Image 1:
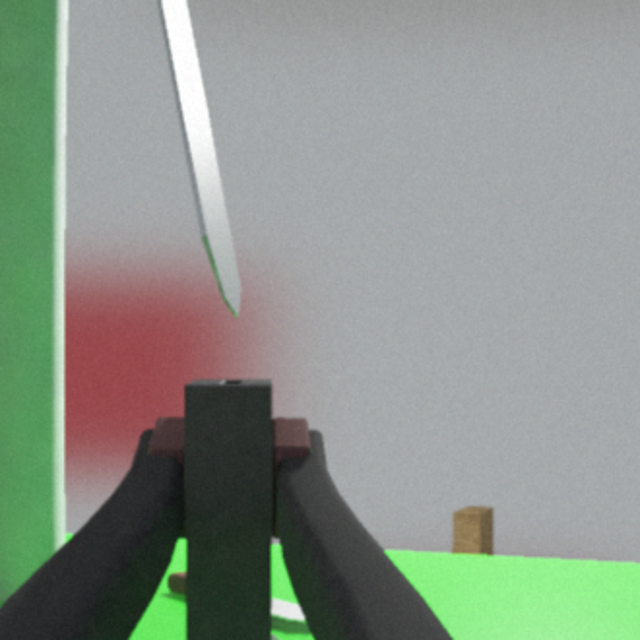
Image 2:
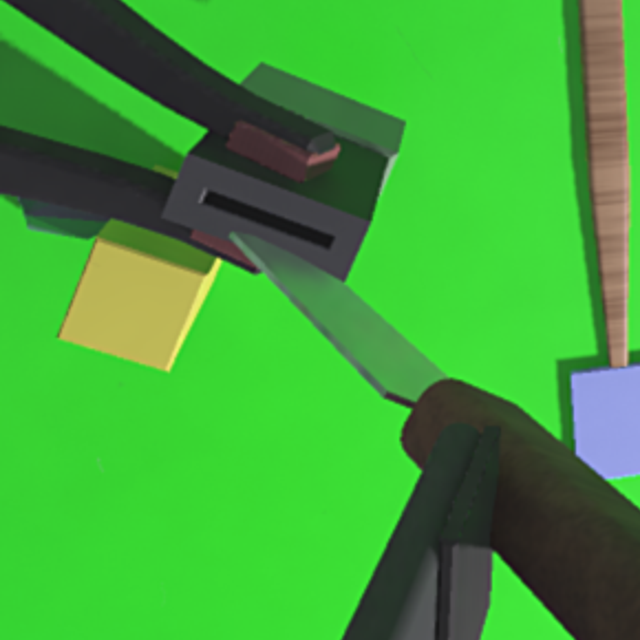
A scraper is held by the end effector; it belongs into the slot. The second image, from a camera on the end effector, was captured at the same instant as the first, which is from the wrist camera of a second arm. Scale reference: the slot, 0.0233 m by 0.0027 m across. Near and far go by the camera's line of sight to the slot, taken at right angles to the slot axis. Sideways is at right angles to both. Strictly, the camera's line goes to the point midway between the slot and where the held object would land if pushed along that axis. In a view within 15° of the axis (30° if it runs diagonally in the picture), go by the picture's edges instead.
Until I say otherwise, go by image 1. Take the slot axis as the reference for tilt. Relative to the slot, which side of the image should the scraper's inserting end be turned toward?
Left
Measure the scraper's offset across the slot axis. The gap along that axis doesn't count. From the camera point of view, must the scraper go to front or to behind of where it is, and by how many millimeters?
To front, 3.1 mm
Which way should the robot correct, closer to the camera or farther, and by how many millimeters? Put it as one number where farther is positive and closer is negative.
-3.1 mm
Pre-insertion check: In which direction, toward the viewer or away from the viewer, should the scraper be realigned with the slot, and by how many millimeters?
Toward the viewer, 3.1 mm
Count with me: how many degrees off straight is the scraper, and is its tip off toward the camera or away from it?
23 degrees, toward the camera.
